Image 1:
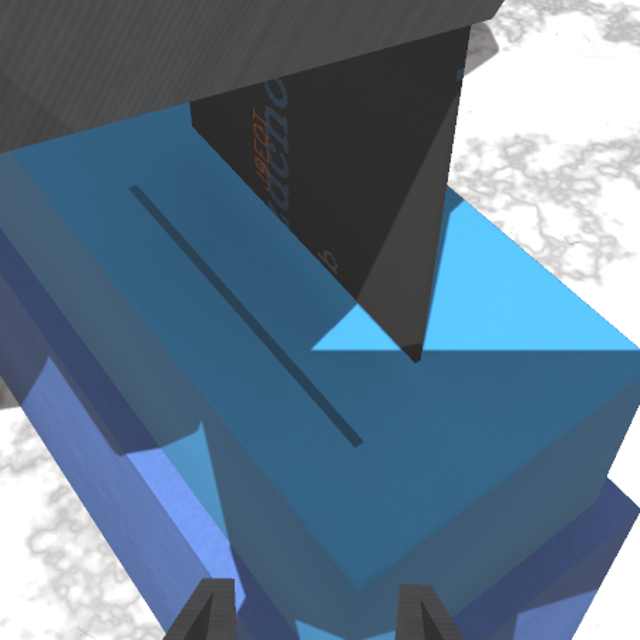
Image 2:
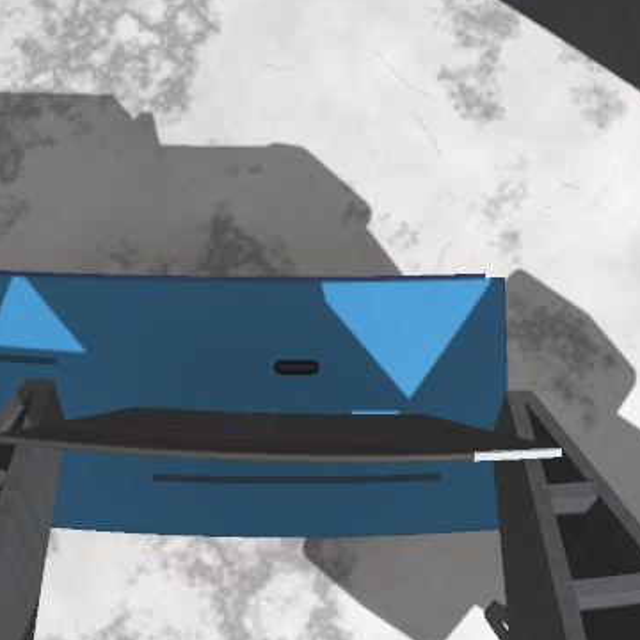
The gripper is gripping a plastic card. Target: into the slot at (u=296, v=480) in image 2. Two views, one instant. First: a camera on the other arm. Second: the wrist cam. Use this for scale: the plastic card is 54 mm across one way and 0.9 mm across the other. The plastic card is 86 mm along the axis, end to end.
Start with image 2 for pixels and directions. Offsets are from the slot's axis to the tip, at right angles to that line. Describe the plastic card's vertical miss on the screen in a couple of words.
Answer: Too far up
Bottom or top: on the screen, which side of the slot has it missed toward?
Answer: top
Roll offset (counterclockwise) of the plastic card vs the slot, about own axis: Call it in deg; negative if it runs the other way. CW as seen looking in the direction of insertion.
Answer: -1
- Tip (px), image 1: (294, 231)
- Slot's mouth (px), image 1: (233, 301)
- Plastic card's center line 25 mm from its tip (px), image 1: (293, 97)
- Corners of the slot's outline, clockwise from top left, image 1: (131, 192), (139, 187), (359, 436), (350, 442)
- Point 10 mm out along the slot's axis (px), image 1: (229, 254)
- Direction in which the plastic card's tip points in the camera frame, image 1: [0.01, 0.67, 0.74]
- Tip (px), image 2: (279, 415)
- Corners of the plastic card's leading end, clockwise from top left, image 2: (142, 407), (416, 413), (416, 418), (142, 411)
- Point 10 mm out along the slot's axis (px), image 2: (297, 486)
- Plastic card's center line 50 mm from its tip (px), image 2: (278, 432)
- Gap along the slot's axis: 3 mm
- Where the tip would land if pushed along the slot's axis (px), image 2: (279, 414)
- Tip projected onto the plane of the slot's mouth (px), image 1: (294, 244)
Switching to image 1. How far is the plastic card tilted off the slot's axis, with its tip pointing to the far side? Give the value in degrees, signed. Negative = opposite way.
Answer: 0
